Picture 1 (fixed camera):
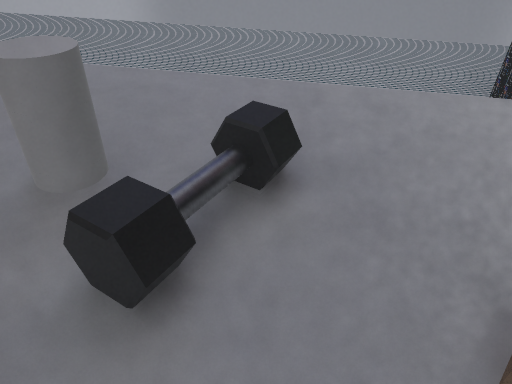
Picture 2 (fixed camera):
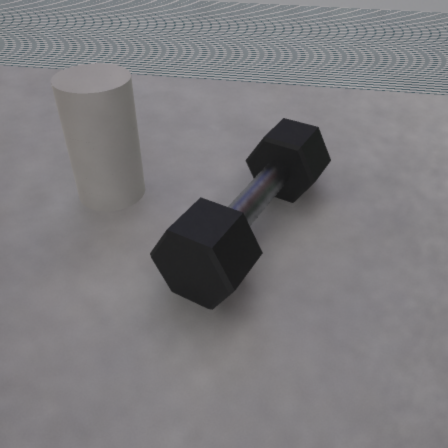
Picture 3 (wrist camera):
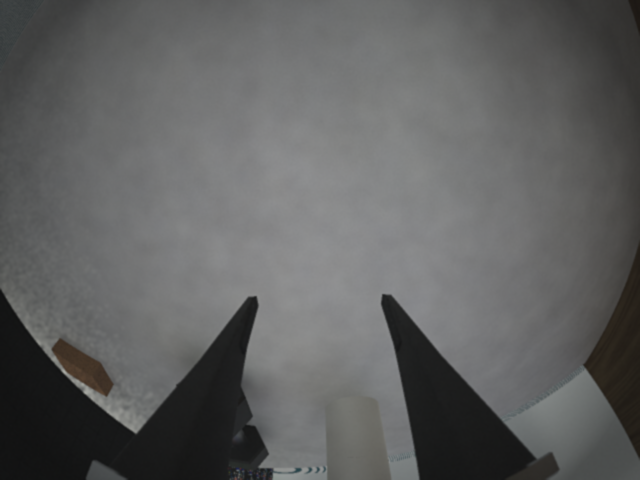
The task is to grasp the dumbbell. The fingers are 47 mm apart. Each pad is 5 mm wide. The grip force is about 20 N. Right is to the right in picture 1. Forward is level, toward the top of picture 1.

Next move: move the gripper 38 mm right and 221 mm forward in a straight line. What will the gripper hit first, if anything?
The cylinder
